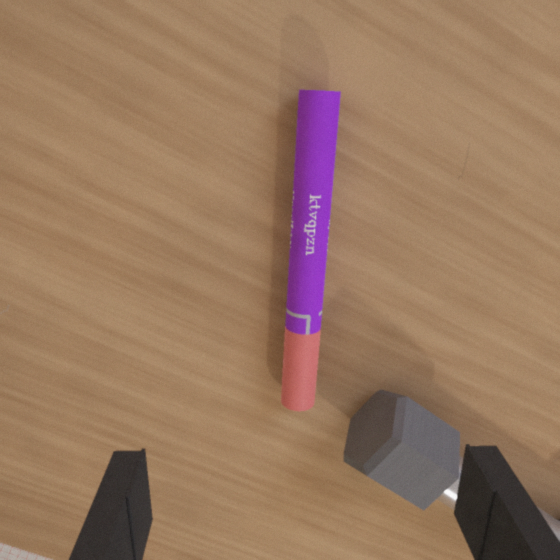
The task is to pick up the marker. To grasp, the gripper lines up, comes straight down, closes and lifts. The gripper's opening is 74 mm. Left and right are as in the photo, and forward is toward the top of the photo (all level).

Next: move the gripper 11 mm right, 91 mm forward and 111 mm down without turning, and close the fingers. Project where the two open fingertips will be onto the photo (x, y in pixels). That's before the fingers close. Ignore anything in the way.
(218, 78) and (411, 80)

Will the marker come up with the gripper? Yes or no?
Yes
